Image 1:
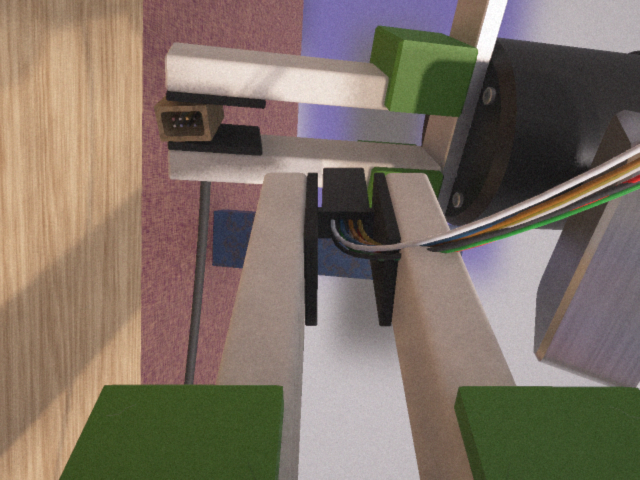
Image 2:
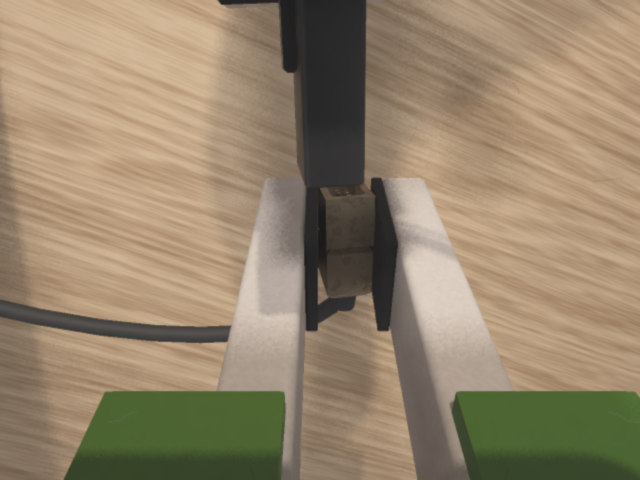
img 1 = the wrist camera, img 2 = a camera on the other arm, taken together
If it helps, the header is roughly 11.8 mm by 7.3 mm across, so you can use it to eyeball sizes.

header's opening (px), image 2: [343, 187]
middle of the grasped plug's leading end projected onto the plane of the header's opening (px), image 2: [330, 294]
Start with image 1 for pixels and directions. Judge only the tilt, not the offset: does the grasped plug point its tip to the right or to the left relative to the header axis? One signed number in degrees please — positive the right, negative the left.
+1
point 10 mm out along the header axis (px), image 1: [173, 135]
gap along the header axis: 16 mm
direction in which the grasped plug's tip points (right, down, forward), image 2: [0.03, 0.92, 0.38]
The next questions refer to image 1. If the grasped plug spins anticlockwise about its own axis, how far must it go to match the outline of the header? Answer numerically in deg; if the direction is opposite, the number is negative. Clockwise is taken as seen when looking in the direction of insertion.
+1
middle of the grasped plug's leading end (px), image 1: [343, 178]
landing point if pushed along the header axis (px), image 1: [341, 155]
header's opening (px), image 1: [182, 124]
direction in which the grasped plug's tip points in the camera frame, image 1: [0.02, -0.53, 0.85]
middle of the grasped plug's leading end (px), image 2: [328, 174]
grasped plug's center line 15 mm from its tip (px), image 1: [344, 203]
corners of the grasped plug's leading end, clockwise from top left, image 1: [322, 166], [364, 167], [363, 189], [322, 188]
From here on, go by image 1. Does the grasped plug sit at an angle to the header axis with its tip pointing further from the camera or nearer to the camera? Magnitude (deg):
0 degrees
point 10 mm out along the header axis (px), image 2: [343, 141]
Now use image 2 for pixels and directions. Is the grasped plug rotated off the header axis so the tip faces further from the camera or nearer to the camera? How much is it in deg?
1 degree nearer
